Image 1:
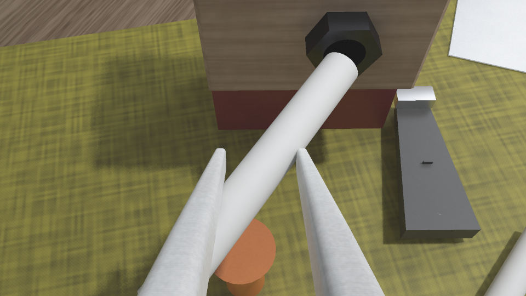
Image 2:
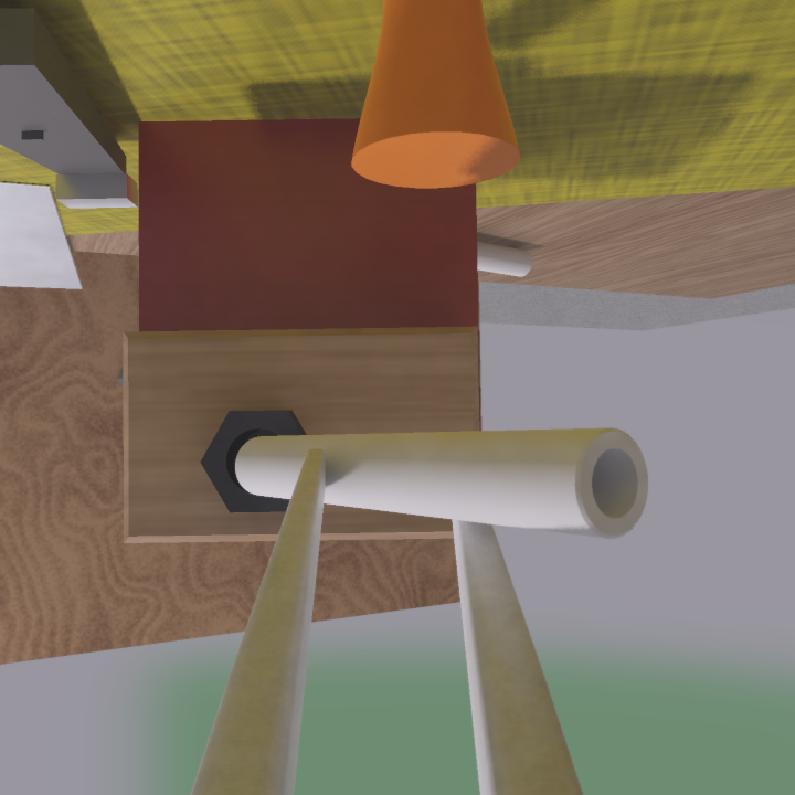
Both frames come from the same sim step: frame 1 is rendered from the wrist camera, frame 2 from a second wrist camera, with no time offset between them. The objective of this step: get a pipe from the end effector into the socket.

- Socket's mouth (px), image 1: (344, 55)
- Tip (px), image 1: (340, 67)
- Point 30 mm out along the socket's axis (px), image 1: (354, 132)
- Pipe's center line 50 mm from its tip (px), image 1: (248, 187)
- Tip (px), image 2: (262, 465)
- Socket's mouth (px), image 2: (258, 461)
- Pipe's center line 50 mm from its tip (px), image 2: (409, 472)
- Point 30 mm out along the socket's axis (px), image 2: (228, 471)
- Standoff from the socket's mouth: 6 mm
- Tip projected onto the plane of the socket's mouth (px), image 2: (267, 464)
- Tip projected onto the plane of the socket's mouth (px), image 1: (339, 53)
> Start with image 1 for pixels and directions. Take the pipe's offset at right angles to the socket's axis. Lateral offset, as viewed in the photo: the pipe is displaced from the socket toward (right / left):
Left
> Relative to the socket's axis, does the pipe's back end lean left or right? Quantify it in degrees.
Left, 33.8 deg
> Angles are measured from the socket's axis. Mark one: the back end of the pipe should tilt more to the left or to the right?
right
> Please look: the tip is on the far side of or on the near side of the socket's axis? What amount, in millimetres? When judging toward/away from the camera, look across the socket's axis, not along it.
Near side, 1 mm
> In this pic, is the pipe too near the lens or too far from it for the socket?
Too near
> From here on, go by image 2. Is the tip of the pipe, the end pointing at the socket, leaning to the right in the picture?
No
